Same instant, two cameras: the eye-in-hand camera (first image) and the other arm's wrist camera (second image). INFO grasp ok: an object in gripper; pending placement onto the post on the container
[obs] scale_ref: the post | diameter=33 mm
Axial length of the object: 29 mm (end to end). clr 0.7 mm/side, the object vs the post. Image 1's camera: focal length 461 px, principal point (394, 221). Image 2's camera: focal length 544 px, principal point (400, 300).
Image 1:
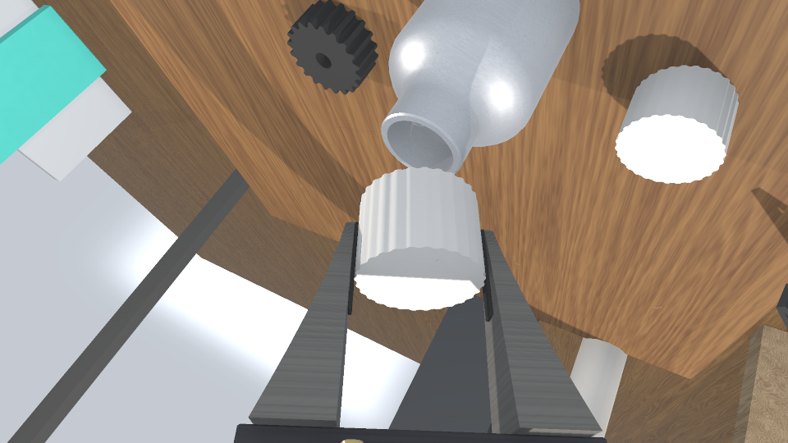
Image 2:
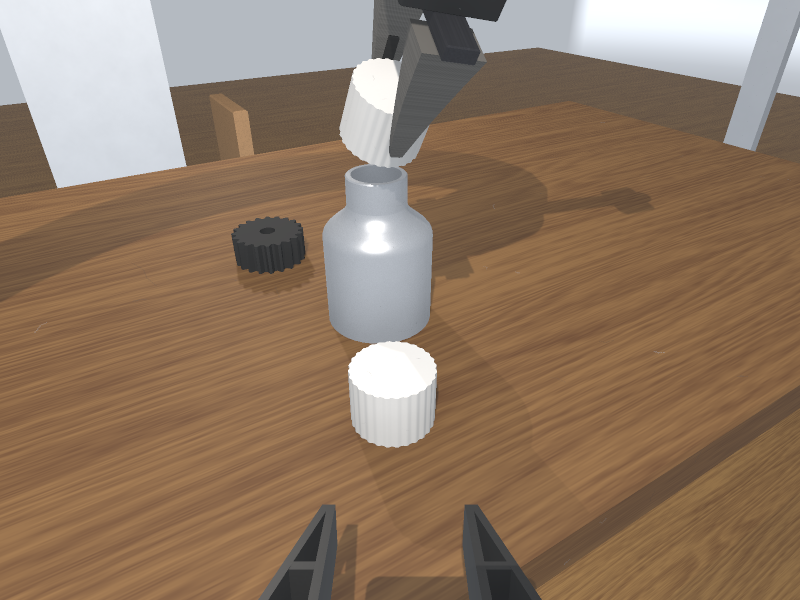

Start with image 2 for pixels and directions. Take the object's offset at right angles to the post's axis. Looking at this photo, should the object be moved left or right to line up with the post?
It should be moved left.

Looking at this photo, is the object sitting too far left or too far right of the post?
It's sitting too far right.

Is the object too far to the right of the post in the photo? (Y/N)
Y

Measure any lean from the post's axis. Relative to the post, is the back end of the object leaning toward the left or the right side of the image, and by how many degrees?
Toward the right side, 15 degrees

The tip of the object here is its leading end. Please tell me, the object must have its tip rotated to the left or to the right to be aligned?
To the right.

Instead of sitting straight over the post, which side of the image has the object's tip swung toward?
Left

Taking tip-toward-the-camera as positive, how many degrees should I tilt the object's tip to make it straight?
24 degrees

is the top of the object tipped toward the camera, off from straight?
yes

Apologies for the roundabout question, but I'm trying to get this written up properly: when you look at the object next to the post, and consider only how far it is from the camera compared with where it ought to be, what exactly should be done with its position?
Move it farther from the camera

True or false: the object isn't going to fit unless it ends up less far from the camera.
False
